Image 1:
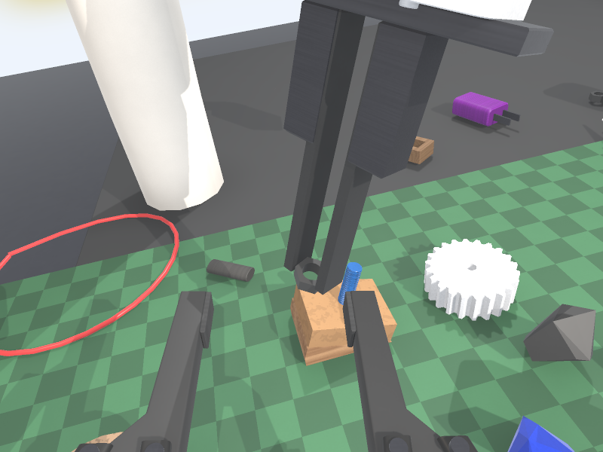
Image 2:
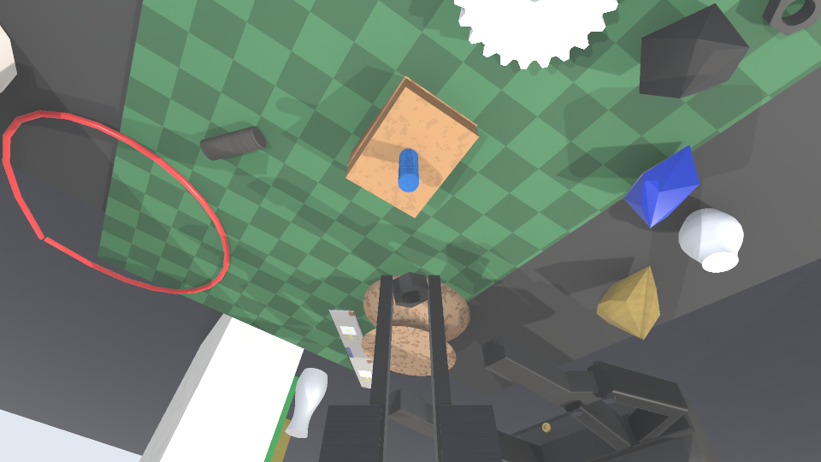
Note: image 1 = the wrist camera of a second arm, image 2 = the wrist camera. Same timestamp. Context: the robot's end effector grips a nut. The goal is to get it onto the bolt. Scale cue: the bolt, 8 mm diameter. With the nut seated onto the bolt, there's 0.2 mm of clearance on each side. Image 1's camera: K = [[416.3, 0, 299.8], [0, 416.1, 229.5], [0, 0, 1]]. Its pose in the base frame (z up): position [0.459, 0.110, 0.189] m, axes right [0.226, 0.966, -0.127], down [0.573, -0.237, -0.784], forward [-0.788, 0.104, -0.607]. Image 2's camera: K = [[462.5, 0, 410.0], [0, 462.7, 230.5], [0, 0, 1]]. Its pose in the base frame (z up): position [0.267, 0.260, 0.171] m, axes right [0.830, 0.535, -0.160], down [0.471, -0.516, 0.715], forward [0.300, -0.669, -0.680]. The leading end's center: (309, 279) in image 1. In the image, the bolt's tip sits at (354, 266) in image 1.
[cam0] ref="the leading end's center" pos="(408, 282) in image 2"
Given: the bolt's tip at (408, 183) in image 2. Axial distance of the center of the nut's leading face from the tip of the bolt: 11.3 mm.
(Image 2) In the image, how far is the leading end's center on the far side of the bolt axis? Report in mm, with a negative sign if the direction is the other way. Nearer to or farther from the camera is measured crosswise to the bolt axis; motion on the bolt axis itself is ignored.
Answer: 37.7
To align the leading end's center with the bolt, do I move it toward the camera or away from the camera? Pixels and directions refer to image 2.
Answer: toward
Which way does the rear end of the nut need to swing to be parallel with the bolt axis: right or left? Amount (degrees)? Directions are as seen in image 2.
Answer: left, 11.6°
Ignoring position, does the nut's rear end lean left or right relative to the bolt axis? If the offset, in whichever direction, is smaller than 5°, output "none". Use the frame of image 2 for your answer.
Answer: right
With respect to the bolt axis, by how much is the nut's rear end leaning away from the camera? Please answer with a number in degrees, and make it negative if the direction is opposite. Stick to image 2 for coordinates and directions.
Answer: 14.6
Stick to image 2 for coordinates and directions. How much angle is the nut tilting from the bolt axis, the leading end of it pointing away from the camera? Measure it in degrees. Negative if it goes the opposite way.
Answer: -14.6
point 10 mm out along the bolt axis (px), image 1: (359, 250)
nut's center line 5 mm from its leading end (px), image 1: (311, 273)
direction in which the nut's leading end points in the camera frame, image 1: [-0.12, 0.60, 0.79]
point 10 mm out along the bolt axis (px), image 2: (408, 196)
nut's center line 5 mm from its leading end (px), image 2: (411, 293)
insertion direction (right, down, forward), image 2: [0.00, -0.54, 0.84]
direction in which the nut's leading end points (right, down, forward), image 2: [-0.20, -0.72, 0.67]
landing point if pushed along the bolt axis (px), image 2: (408, 265)
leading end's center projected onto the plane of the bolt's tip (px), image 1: (305, 298)
